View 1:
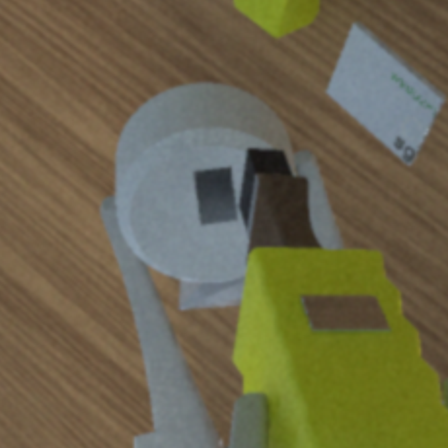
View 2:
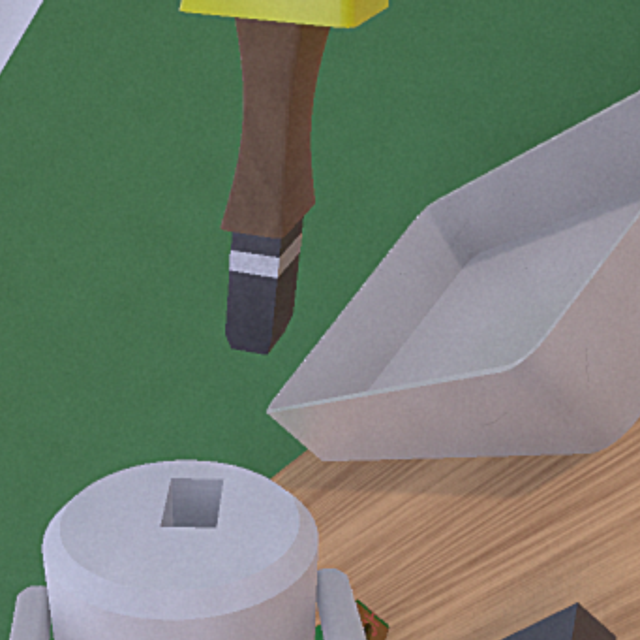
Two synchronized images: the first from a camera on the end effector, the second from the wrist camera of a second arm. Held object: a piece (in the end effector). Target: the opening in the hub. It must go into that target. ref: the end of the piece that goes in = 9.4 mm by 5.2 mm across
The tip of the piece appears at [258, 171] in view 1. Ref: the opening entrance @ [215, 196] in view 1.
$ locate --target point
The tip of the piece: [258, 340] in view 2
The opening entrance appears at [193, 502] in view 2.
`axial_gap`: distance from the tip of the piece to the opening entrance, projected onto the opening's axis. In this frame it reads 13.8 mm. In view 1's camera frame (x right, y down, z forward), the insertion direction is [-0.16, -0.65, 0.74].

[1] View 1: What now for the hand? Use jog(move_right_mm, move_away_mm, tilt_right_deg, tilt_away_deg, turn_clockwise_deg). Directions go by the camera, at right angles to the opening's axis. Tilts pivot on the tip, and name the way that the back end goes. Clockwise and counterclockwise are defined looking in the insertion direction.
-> jog(-6.9, 12.3, -5, 1, -14)
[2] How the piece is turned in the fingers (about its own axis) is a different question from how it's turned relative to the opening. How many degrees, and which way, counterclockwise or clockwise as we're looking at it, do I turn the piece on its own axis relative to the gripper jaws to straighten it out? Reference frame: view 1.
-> 14 degrees counterclockwise
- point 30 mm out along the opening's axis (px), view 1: [230, 313]
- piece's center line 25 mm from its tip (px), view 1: [292, 269]
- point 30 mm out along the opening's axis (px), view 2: [182, 234]
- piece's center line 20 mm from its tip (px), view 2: [274, 155]
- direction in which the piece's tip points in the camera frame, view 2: [-0.04, 0.83, 0.56]
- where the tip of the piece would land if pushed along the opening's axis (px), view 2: [258, 448]
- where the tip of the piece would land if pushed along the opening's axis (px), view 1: [249, 123]
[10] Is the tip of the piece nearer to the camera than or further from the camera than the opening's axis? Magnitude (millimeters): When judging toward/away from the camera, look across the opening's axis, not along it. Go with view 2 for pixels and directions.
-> 11.8 mm further
